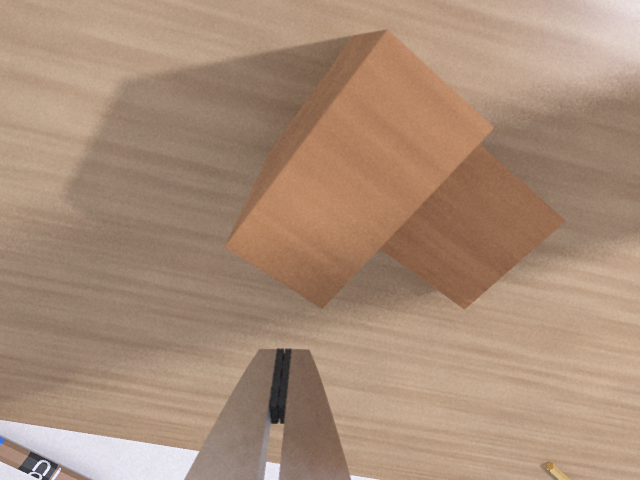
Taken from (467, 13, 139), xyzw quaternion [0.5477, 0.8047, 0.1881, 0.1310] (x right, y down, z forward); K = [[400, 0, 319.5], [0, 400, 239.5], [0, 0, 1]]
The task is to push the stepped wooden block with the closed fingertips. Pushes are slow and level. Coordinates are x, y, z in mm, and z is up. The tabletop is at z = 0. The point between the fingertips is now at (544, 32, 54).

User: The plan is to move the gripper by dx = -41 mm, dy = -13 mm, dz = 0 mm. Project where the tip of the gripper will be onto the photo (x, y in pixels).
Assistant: (289, 213)

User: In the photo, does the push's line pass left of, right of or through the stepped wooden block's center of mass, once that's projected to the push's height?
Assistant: Left of it

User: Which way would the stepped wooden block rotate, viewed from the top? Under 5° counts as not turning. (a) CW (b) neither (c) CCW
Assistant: a

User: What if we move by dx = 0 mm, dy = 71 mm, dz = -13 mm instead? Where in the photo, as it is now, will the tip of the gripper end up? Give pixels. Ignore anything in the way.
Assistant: (487, 388)

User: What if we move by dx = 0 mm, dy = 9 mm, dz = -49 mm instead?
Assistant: (316, 274)

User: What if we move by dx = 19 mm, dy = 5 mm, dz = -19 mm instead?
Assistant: (284, 361)

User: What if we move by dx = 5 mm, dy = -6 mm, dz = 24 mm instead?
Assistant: (243, 439)

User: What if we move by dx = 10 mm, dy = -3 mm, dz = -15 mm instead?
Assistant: (269, 343)

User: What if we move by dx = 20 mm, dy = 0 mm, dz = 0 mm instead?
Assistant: (262, 405)
